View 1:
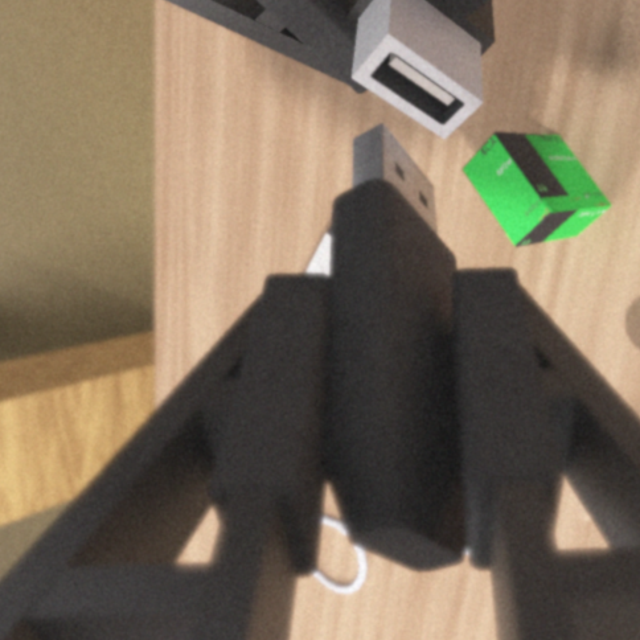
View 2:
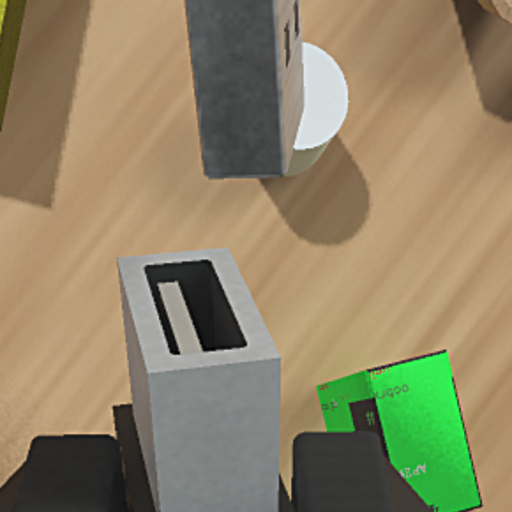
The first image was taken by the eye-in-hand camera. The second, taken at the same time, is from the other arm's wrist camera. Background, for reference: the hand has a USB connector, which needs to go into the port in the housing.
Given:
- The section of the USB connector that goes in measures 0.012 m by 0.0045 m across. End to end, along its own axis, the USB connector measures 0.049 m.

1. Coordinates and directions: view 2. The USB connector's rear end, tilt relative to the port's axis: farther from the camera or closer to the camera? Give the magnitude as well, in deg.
Farther, 1°
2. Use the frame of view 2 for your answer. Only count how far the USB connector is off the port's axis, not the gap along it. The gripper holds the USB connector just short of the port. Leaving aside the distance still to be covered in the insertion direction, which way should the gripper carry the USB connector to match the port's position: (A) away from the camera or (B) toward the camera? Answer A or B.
B
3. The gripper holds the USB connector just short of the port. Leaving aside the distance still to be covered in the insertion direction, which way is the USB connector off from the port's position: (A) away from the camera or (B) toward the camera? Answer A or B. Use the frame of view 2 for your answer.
A
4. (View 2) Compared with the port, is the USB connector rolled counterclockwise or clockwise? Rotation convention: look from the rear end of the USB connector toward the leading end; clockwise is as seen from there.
Clockwise
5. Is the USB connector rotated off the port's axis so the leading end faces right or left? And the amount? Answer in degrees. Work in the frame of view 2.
Right, 4°
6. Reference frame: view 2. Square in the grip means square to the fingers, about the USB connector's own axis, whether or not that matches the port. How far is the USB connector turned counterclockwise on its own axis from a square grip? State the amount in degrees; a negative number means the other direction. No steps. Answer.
31
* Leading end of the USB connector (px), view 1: (394, 162)
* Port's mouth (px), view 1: (418, 90)
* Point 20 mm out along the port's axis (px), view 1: (414, 202)
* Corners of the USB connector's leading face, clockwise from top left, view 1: (351, 137), (382, 120), (434, 185), (405, 199)
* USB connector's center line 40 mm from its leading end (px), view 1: (405, 453)
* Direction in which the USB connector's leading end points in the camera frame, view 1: [-0.06, -0.81, 0.58]
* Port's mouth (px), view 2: (192, 303)
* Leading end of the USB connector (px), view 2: (258, 141)
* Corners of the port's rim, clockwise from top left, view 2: (142, 265), (210, 259), (249, 347), (170, 356)
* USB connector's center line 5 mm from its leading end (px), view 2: (251, 46)
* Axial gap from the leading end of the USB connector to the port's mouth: 9.8 mm
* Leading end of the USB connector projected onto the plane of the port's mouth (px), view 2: (258, 297)
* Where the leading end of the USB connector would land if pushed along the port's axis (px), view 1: (397, 111)
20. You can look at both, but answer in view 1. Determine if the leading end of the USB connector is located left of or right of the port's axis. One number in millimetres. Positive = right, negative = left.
-2.6
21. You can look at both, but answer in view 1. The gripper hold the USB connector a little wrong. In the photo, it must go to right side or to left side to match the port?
Right side
